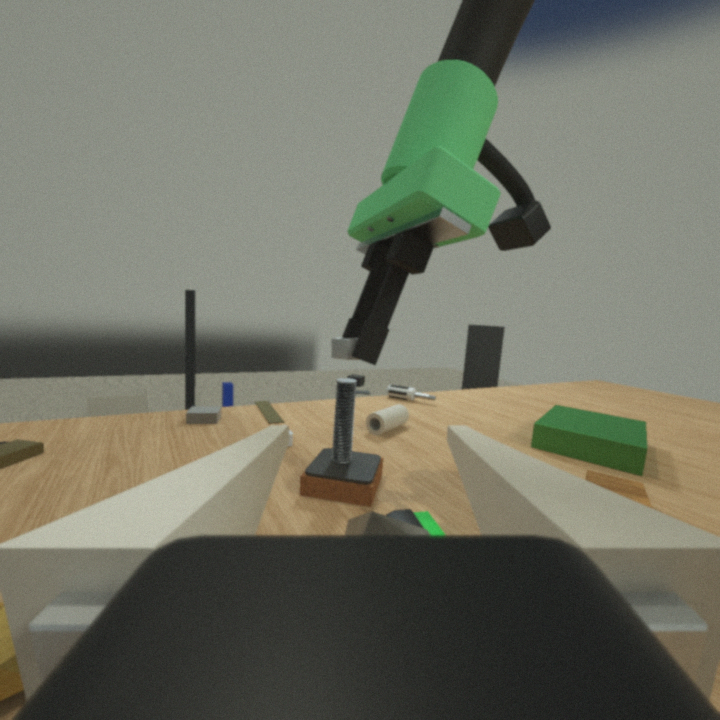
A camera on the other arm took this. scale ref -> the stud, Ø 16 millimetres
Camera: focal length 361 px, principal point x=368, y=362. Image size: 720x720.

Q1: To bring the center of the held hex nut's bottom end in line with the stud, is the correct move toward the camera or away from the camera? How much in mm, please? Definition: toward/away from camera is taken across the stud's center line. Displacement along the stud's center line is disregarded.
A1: Hard to tell from this view: probably between 2.0 mm toward and 15.0 mm away. A closer look or another angle would help.
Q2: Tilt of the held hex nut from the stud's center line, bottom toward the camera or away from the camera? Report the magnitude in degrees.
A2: toward, 2°
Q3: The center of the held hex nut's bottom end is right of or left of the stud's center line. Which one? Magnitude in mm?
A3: right, 2.8 mm
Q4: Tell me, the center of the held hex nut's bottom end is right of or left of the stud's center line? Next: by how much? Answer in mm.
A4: right, 2.8 mm
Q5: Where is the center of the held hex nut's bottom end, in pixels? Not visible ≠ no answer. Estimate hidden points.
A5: x=351, y=357
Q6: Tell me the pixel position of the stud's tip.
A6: x=346, y=380
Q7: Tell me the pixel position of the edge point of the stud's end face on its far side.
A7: x=346, y=378
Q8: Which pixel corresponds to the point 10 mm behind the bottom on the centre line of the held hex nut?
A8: x=352, y=343
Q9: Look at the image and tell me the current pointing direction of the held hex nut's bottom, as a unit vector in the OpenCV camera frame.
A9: [-0.03, 0.99, 0.11]
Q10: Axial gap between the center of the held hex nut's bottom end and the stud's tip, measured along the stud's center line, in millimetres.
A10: 18.6 mm
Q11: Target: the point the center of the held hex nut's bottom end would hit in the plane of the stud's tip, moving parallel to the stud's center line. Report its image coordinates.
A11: x=350, y=383
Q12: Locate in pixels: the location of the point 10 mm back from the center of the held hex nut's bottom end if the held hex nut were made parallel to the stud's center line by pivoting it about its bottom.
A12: x=352, y=343
